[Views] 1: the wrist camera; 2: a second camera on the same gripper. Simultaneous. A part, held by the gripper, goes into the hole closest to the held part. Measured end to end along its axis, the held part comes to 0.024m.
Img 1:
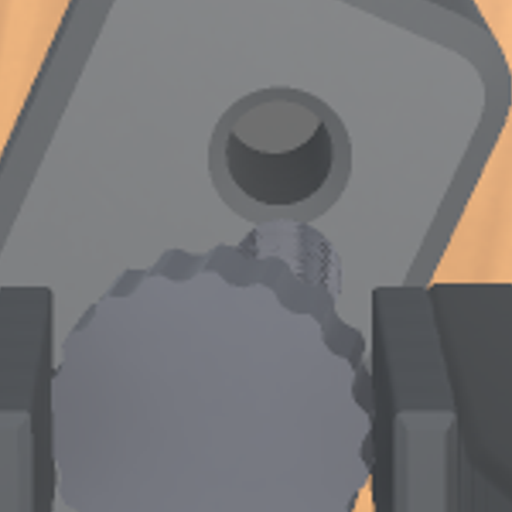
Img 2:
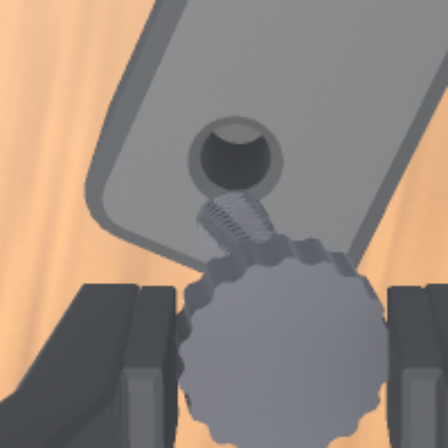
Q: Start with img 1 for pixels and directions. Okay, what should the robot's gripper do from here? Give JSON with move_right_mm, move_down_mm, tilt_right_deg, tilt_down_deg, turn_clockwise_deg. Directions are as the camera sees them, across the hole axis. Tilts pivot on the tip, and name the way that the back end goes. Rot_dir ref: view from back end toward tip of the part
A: {"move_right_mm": 0.1, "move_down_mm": -1.5, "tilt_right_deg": 10, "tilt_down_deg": 0, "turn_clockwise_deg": 0}
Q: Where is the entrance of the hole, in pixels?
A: x=279, y=157
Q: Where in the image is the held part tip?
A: x=287, y=271
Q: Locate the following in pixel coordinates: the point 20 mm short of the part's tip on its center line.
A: x=219, y=404
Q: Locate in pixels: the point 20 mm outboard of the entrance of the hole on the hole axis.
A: x=291, y=254
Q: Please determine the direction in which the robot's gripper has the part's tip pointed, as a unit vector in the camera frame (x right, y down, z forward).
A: [0.21, -0.12, 0.97]
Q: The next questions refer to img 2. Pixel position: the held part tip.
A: x=231, y=223
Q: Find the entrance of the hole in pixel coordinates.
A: x=235, y=161
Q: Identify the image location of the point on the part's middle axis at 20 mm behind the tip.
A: x=277, y=336
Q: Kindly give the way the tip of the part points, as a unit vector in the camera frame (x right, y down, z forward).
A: [-0.15, -0.24, 0.96]
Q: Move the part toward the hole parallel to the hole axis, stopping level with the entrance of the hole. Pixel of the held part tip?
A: x=236, y=146
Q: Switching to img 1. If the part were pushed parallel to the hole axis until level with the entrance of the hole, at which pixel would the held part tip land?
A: x=277, y=182
